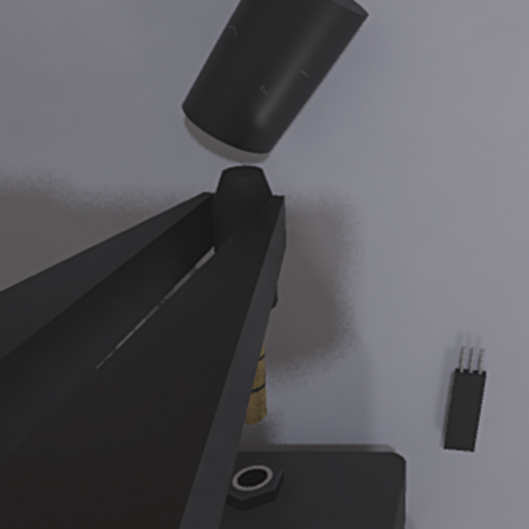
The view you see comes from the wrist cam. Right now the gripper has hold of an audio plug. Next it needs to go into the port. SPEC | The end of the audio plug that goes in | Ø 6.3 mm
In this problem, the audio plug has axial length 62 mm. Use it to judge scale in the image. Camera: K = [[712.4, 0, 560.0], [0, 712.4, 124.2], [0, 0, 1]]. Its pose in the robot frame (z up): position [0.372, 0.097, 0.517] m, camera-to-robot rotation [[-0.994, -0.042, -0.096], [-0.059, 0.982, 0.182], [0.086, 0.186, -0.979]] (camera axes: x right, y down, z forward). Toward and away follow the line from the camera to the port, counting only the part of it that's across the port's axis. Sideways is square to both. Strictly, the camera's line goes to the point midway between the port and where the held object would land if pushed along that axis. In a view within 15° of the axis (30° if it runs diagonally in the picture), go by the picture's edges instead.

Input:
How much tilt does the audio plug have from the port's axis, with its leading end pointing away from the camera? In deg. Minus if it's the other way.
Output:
3
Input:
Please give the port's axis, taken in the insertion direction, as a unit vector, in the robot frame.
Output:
[0.00, 1.00, 0.00]
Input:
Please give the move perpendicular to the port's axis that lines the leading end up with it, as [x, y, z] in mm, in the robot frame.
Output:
[0.0, 0.0, 1.1]
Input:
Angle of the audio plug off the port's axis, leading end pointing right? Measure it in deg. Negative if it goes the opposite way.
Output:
1
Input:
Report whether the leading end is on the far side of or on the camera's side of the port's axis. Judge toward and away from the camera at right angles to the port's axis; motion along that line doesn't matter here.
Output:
far side
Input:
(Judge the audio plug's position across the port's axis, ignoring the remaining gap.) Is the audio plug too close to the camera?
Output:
No.
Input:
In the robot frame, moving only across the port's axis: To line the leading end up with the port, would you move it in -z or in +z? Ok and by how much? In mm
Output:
1.1 mm +z
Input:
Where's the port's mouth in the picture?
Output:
(252, 477)
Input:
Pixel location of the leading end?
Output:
(252, 418)
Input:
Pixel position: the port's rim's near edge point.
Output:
(252, 487)
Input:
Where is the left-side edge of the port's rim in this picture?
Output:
(236, 481)
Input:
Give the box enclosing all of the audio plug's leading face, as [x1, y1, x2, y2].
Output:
[242, 412, 262, 424]
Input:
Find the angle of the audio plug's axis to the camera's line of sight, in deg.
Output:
55
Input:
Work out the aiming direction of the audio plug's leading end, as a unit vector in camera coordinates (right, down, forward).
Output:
[-0.07, 0.97, 0.24]
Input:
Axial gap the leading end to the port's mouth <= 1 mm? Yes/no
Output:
no
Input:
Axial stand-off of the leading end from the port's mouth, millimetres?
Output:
14.9 mm
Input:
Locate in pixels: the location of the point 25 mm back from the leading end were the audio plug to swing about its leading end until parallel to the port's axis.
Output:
(250, 320)
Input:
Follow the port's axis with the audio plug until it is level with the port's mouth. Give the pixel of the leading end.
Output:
(253, 474)
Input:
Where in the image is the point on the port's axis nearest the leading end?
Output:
(251, 421)
